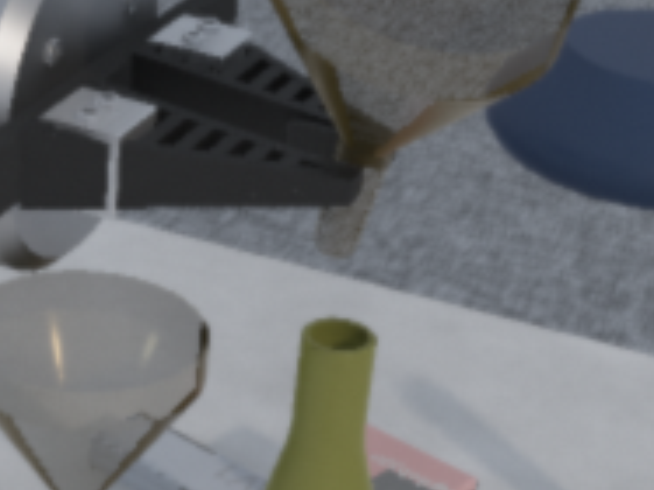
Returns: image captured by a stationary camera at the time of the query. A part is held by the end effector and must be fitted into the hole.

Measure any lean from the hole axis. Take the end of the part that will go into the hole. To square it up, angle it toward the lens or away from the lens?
Toward the lens
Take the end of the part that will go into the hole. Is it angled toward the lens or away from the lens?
Away from the lens
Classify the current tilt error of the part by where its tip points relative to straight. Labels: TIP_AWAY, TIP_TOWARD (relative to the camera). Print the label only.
TIP_AWAY
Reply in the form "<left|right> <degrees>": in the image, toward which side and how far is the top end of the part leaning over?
right 8
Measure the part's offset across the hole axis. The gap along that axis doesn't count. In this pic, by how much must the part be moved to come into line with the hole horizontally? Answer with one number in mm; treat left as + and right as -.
-3.3 mm
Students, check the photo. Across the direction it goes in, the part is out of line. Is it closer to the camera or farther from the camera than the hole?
Farther
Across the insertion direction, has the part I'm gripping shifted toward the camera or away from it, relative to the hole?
It has shifted away from the camera.
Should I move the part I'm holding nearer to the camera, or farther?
I should move it nearer.
